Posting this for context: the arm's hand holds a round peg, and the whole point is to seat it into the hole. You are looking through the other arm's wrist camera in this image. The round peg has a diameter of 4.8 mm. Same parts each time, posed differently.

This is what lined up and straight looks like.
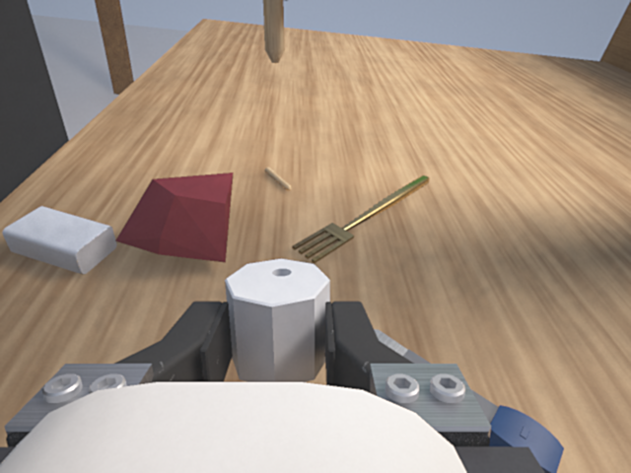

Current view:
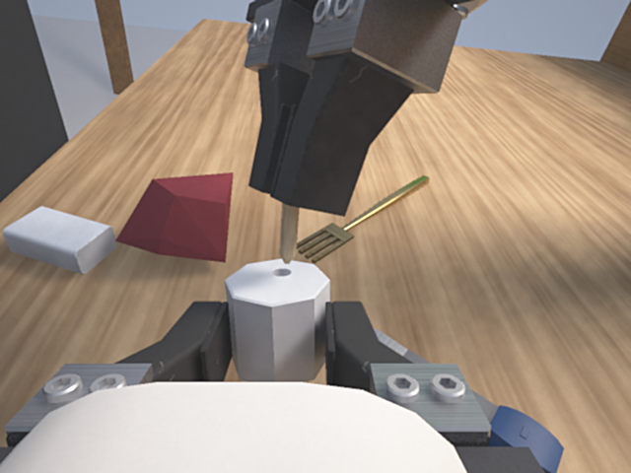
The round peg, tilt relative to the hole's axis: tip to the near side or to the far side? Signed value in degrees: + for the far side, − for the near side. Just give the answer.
-2

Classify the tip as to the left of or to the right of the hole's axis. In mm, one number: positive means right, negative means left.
+1.5

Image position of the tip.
(286, 263)

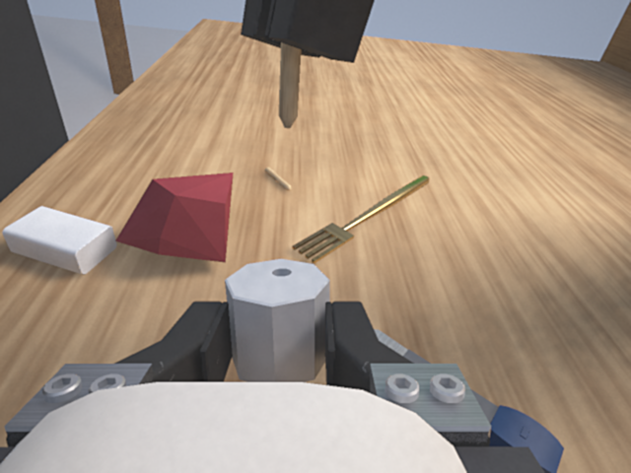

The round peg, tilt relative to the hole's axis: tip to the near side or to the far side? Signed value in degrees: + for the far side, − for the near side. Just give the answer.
+7

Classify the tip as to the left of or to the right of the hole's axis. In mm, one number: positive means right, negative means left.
+2.6

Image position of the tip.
(287, 127)
